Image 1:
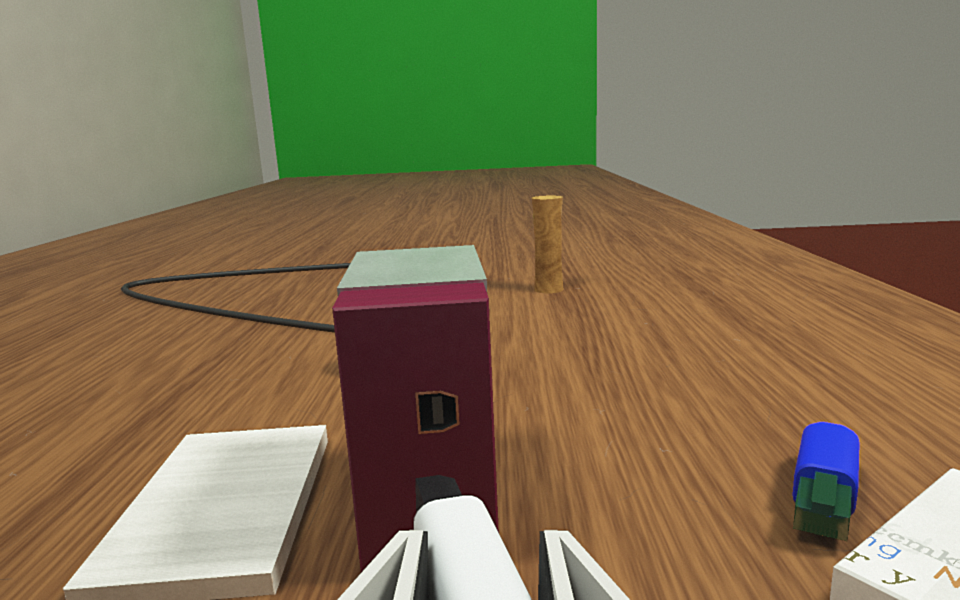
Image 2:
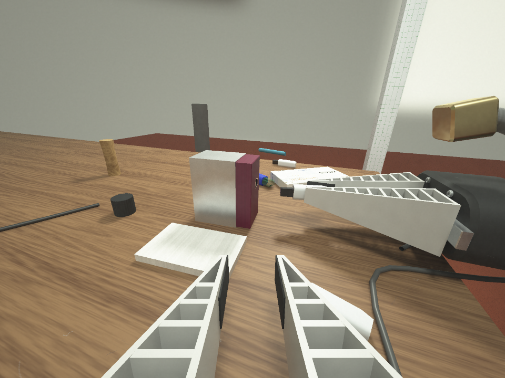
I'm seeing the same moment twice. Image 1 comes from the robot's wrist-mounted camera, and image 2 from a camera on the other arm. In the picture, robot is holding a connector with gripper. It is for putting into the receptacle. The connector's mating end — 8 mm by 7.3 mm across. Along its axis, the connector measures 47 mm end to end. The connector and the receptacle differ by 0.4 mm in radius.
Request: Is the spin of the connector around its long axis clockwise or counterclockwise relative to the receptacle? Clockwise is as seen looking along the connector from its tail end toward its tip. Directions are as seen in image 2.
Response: clockwise

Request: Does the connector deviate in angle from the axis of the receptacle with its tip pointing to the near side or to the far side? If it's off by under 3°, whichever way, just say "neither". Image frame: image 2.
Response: near side

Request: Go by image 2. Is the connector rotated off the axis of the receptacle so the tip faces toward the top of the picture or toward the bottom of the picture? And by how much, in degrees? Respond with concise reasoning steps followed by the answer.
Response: Tip at (280, 191)
20 mm back along its center line: (301, 192)
If it were straight, that would be at (301, 193)
The difference has a component of 1.2 px toward the top of the picture
At about 1.05 px/mm, that's 1.2 / 1.05 = 1.1 mm
Its tail end leans asin(1.1 / 20) = 3° that way, so its tip points toward the bottom of the picture
Answer: down, 3°

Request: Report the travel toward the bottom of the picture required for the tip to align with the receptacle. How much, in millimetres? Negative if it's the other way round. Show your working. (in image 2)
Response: Tip at (280, 191), receptacle at (256, 182)
Gap along the axis ≈ 24.2 mm
Pushed straight in, it lands at (256, 188)
Its miss has a component of 5.5 px toward the bottom of the picture
Scale that way ≈ 1.01 px/mm
Offset = 5.5 / 1.01 = 5.4 mm
Answer: -5.4

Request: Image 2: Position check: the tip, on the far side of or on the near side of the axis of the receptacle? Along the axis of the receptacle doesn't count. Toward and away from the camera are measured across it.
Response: far side

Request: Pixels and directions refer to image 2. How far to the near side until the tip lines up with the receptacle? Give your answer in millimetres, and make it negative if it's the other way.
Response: 1.0
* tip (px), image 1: (435, 494)
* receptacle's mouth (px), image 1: (437, 411)
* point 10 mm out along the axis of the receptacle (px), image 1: (438, 432)
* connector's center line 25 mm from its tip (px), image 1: (469, 582)
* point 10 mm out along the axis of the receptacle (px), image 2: (266, 183)
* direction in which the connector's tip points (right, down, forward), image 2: [-1.00, -0.06, 0.04]
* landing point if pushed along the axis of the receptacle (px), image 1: (434, 434)

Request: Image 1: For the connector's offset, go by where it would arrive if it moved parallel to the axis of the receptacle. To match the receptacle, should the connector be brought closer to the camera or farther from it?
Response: Closer
